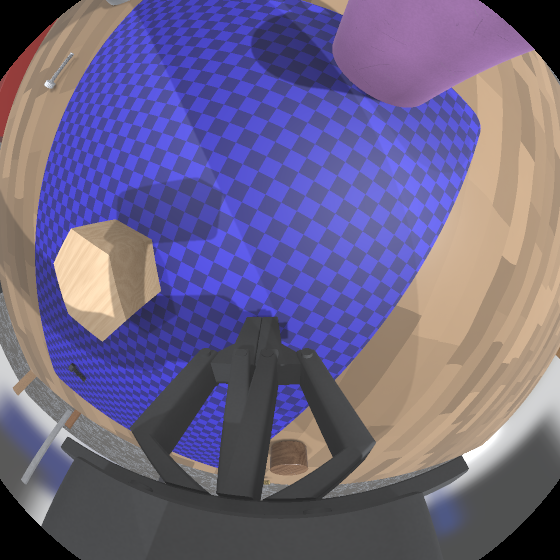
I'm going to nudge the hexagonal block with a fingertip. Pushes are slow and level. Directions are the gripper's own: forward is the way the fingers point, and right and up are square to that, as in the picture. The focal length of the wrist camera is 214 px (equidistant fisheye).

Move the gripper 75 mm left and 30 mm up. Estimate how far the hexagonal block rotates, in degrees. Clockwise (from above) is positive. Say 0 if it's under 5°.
0
